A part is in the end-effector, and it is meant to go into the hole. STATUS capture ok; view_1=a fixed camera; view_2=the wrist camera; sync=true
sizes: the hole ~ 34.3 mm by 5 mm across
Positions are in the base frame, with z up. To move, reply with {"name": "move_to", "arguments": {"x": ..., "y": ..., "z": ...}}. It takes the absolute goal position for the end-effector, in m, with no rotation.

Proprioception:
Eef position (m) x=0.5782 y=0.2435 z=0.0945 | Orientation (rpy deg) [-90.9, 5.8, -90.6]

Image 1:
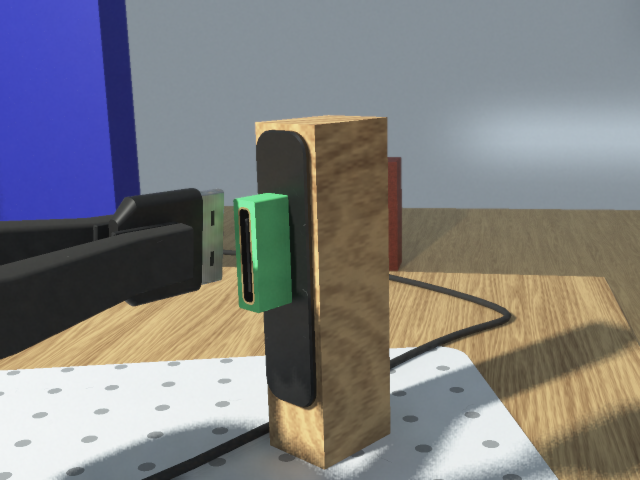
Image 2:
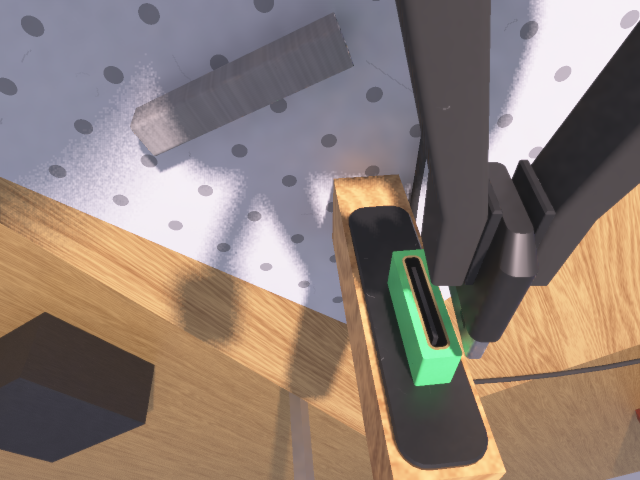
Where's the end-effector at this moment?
x=0.5782 y=0.2435 z=0.0945

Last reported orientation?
[-90.9, 5.8, -90.6]
